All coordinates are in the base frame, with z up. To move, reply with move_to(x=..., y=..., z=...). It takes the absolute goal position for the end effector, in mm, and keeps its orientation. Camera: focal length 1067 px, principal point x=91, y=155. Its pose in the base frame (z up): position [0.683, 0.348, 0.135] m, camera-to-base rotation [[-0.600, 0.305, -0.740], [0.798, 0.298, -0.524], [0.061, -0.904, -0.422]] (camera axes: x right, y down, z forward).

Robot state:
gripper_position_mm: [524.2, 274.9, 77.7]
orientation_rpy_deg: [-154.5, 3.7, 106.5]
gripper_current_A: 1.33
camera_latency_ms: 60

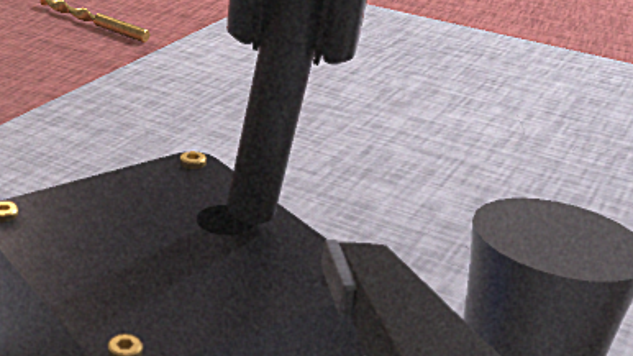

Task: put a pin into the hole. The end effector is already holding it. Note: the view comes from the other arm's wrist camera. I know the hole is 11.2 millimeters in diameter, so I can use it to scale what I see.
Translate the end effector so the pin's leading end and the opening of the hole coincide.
move_to(x=525.6, y=270.8, z=75.4)
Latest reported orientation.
[-154.5, 3.7, 106.5]
